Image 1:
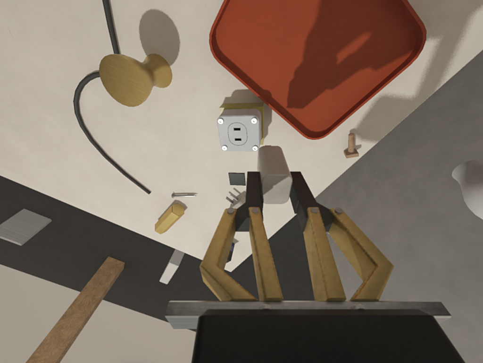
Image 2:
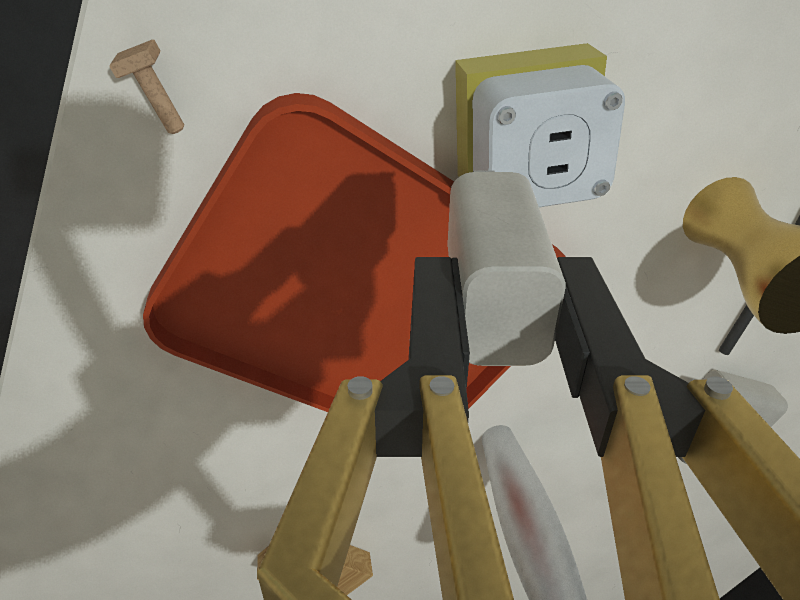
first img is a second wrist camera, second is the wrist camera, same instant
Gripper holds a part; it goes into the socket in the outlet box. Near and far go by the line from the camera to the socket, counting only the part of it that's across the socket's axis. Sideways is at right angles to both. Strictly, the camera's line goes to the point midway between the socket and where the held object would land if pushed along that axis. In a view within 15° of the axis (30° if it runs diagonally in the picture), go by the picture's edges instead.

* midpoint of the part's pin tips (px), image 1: (267,151)
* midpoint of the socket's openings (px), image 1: (237,134)
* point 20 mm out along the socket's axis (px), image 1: (234,142)
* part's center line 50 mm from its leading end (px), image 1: (273,180)
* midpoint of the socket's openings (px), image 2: (559,153)
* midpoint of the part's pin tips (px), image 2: (482,191)
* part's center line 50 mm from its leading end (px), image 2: (502,286)
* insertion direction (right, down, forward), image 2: [-0.17, -0.59, 0.79]
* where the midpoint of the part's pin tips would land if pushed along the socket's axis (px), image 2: (459,152)
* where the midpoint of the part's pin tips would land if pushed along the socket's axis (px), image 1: (269,139)
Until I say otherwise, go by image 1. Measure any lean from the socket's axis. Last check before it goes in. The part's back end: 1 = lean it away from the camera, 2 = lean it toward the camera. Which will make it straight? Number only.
1
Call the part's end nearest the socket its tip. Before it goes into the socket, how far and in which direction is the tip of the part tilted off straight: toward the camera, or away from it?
3° away from the camera
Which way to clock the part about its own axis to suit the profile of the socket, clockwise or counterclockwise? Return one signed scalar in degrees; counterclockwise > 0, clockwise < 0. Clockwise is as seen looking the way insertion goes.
4
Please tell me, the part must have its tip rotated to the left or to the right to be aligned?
To the right.
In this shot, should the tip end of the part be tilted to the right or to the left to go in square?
It should be tilted to the right.
